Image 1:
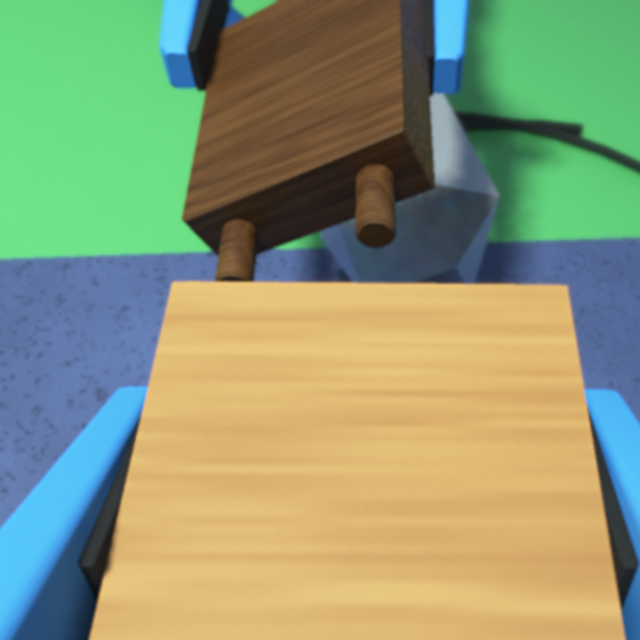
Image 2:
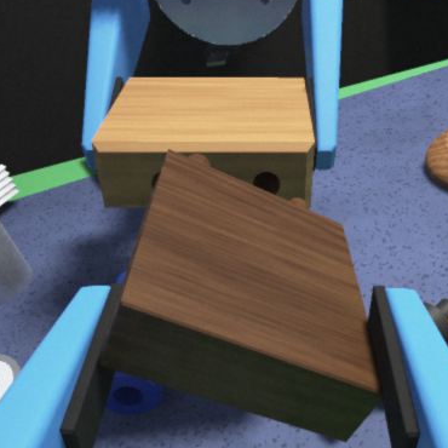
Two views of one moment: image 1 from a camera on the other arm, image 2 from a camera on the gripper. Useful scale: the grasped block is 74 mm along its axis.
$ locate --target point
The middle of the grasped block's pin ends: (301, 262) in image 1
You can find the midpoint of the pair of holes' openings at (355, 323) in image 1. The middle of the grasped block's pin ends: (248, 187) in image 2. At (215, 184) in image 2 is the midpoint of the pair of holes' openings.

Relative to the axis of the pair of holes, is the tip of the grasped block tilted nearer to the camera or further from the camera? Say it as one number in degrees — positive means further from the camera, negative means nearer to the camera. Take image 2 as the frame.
+2.0

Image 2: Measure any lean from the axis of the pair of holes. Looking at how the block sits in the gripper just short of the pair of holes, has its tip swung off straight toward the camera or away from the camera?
Its tip has swung 2.0° away from the camera.

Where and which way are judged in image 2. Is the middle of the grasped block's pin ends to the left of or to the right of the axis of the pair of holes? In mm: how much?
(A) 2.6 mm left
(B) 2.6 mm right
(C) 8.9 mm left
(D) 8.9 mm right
D

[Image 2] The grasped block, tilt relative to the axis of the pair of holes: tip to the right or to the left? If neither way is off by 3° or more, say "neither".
neither

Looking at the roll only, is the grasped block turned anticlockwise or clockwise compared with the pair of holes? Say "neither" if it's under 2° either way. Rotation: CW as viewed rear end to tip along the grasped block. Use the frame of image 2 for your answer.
Clockwise

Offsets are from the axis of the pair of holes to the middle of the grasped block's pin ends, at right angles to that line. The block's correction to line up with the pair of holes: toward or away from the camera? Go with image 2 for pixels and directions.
Away

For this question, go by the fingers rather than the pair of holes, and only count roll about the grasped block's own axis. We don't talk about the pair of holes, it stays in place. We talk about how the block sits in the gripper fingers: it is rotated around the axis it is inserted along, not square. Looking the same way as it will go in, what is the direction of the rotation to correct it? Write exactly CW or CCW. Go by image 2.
CCW
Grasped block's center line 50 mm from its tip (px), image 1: (314, 82)
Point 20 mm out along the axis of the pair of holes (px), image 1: (359, 240)
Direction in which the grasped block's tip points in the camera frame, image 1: [0.02, 0.88, -0.48]
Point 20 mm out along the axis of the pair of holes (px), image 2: (210, 219)
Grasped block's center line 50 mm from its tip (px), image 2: (246, 295)
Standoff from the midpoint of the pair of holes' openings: 10.1 mm
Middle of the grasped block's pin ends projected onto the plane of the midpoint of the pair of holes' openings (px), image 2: (248, 171)
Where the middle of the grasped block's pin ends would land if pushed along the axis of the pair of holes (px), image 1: (297, 306)

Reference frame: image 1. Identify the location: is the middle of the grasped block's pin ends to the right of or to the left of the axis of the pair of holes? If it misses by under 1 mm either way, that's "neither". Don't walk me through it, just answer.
Left

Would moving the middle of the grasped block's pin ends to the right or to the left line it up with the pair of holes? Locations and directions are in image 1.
Right

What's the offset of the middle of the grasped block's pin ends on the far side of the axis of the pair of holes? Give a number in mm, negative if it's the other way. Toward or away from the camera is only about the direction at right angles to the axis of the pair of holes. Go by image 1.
-2.8
